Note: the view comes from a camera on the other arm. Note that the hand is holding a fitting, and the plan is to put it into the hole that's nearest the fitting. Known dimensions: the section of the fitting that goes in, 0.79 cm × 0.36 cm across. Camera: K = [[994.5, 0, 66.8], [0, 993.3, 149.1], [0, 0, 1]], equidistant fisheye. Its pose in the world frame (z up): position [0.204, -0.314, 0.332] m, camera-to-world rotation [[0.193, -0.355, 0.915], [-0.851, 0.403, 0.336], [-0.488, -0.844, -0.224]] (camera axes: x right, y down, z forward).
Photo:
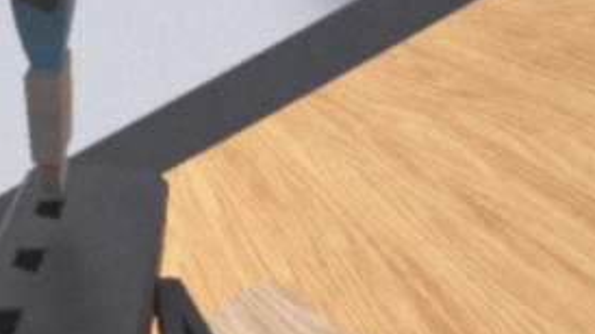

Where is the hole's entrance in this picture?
(49, 207)
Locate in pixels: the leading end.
(54, 185)
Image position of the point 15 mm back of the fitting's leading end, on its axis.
(50, 108)
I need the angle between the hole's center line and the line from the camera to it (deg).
65
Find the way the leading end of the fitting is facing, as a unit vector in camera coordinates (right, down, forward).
[0.04, 0.90, 0.44]
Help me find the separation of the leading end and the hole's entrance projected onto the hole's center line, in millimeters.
7
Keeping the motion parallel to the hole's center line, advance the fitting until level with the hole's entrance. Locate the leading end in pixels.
(53, 220)
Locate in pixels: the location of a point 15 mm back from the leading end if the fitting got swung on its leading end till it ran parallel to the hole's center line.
(56, 105)
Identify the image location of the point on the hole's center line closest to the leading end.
(50, 173)
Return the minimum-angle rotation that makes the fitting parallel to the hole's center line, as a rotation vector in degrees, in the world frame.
[3, 5, 3]
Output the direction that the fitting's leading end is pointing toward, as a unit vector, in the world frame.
[0.10, 0.48, -0.87]
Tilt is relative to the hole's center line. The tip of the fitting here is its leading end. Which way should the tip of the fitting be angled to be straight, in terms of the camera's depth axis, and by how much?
Toward the camera, 5°
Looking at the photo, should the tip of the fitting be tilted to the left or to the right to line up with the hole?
To the left.
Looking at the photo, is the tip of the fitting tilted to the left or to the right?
To the right.
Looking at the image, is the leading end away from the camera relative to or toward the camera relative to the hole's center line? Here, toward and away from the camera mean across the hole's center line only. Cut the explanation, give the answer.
Toward
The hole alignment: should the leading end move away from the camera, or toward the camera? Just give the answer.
Away
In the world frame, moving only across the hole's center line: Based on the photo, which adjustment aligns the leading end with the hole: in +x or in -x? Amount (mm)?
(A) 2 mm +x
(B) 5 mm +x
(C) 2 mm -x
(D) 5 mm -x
B
